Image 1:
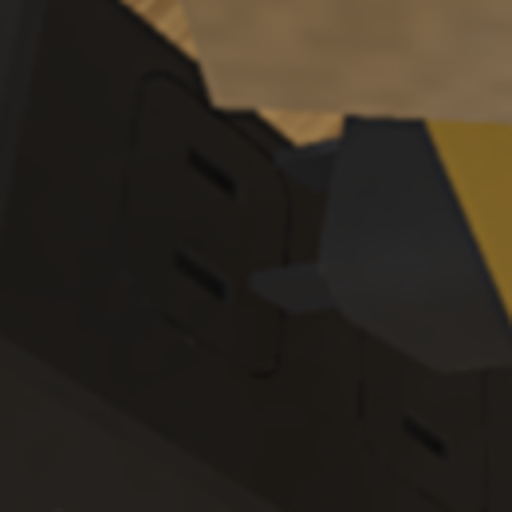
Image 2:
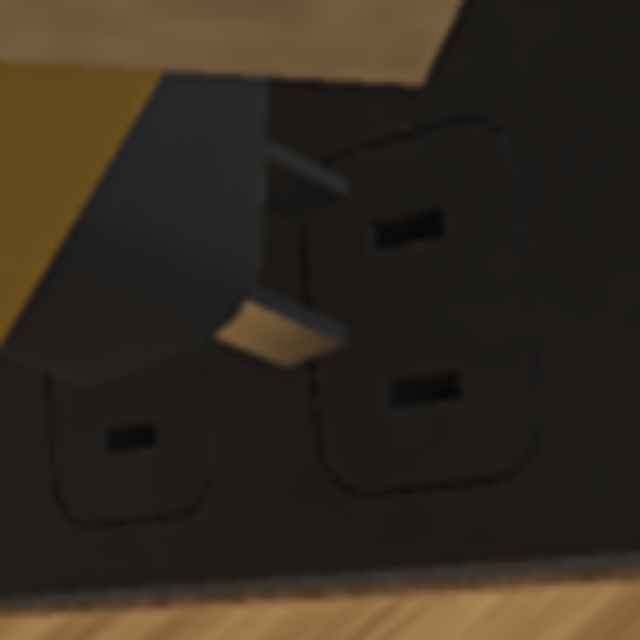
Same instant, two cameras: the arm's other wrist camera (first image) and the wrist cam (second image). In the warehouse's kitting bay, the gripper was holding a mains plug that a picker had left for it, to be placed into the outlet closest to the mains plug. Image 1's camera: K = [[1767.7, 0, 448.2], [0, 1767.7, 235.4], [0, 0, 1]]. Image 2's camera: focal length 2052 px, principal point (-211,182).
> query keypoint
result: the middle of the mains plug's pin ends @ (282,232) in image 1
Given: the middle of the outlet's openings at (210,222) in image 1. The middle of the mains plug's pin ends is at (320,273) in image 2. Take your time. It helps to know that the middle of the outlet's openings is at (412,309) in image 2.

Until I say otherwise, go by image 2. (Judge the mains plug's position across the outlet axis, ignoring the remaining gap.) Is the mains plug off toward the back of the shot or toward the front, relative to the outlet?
Toward the back
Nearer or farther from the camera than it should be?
farther
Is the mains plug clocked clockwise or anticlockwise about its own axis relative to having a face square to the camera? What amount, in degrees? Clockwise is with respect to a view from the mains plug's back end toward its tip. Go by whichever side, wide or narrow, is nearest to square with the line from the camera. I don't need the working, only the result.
35° anticlockwise
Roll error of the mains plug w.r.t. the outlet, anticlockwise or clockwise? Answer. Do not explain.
anticlockwise
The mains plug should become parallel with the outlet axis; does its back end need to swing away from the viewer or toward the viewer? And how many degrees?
5° toward
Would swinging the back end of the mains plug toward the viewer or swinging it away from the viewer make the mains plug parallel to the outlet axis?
toward
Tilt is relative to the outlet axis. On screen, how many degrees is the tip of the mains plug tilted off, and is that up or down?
15°, down
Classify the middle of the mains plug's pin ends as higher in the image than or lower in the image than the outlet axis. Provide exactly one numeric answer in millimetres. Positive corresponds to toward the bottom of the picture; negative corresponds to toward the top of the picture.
-2.0
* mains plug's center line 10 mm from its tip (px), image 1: (362,216)
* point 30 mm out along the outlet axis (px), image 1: (463,94)
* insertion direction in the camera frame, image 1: [-0.81, 0.37, 0.46]
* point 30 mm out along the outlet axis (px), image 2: (116,278)
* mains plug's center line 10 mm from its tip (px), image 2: (223,229)
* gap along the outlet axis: 6.9 mm
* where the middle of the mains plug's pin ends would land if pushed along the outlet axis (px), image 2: (382,280)
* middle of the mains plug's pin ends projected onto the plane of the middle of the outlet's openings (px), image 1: (227,259)
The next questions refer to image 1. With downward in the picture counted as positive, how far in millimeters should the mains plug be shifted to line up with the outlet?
-3.9 mm
